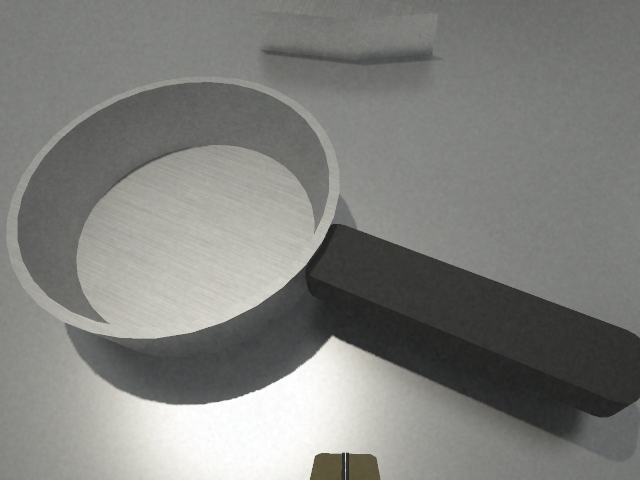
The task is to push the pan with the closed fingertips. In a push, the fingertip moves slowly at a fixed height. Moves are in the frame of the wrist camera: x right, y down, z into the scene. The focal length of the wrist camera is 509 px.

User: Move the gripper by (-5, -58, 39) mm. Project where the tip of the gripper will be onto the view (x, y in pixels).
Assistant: (324, 235)

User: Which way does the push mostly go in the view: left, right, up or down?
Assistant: up

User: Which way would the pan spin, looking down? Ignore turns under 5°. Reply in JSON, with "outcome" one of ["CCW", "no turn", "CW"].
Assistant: {"outcome": "CCW"}
